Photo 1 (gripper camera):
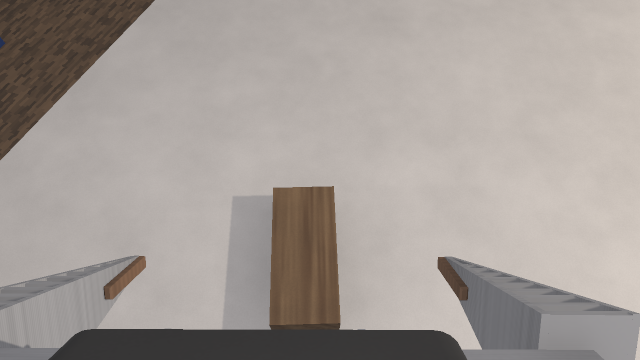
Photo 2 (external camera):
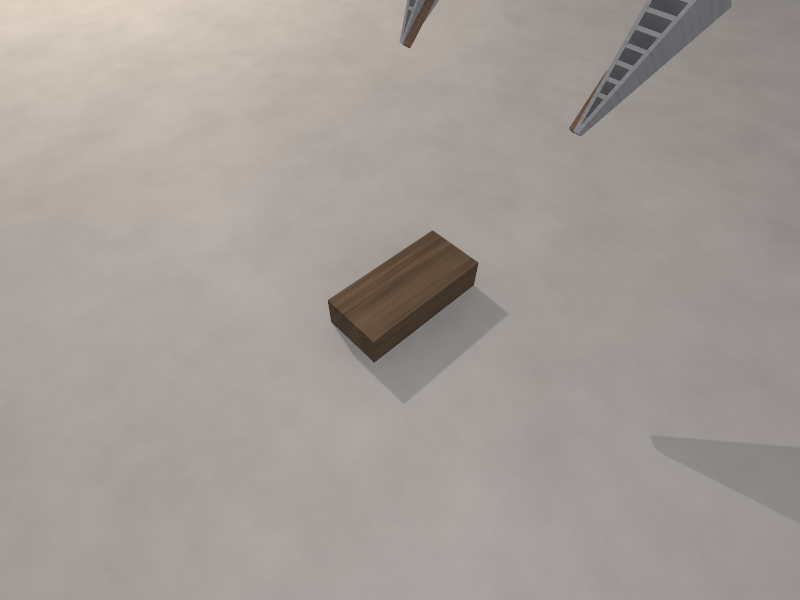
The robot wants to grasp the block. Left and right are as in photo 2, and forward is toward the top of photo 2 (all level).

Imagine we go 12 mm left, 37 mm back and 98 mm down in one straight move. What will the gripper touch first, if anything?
Nothing
